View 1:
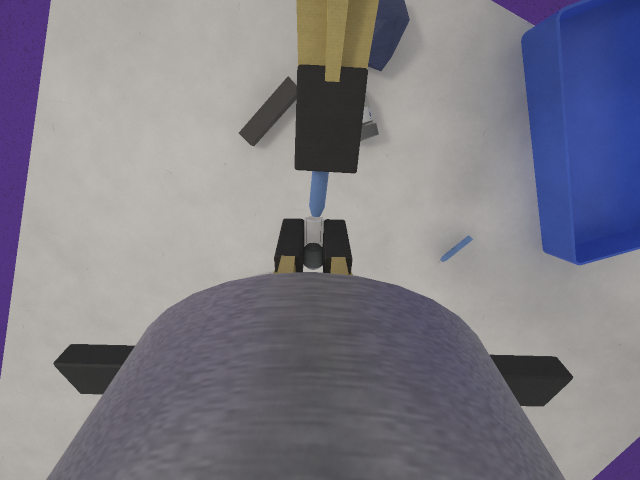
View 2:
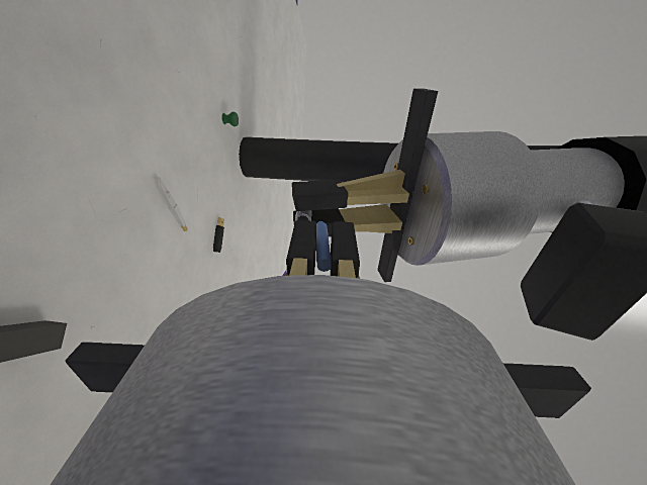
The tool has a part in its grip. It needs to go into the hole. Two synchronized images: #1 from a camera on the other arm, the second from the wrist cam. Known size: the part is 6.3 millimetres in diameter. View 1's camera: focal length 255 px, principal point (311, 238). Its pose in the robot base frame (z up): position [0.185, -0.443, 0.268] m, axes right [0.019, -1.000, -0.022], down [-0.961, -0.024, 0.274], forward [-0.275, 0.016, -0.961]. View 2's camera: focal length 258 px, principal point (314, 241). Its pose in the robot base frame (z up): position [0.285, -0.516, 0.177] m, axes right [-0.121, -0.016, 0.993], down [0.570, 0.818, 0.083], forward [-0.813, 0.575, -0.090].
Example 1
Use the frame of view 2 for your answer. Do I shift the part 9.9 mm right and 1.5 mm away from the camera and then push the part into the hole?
Not yet. That move goes the wrong way. Tilt the part's rear end 3 degrees left and 5 degrees away from the camera, pivoting on its tip. Move the part 9.9 mm left and 1.5 mm away from the camera. Then push it straight in.
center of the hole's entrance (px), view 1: (314, 218)
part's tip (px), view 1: (315, 215)
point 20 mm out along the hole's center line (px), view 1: (315, 172)
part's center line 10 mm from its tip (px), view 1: (318, 191)
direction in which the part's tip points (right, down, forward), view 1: [-0.09, 0.91, 0.41]
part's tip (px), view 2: (320, 224)
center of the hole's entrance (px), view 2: (302, 220)
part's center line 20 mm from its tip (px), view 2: (322, 243)
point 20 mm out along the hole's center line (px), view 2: (299, 241)
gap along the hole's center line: 4.0 mm
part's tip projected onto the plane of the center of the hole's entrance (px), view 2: (320, 220)
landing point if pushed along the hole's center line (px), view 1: (315, 225)
